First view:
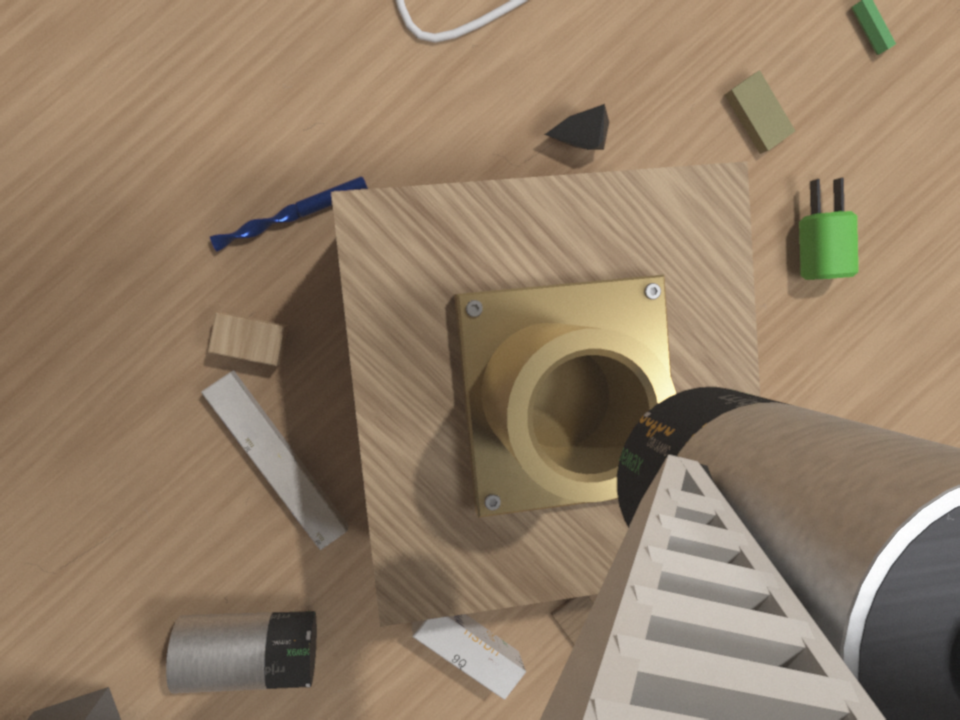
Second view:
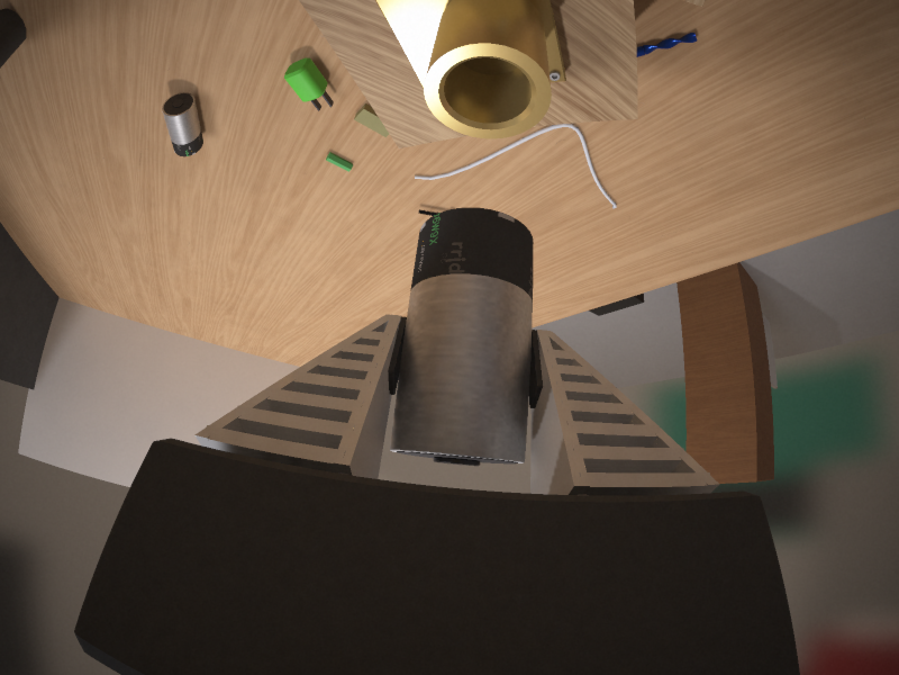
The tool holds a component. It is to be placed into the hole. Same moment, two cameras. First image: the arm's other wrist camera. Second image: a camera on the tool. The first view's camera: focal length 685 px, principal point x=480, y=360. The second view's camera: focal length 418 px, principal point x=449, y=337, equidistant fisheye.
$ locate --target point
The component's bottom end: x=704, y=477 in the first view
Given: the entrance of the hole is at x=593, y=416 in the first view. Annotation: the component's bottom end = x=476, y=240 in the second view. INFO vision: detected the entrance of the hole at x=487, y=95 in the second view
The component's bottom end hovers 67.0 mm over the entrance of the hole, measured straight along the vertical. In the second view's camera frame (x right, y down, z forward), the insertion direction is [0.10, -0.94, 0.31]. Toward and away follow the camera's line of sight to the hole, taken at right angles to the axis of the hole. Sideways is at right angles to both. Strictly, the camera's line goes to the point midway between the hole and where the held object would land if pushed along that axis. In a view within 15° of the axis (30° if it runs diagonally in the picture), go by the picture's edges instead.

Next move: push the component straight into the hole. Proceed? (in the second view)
Yes. It's lined up and straight, so slide it straight in.
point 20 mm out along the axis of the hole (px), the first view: x=617, y=429
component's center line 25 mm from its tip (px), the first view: x=784, y=522
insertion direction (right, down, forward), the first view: [-0.13, -0.08, 0.99]
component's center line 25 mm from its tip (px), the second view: x=469, y=320
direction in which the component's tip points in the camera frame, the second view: [0.10, -0.94, 0.31]
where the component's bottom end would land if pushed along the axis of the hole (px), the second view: x=487, y=95
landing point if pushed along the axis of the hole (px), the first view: x=593, y=416
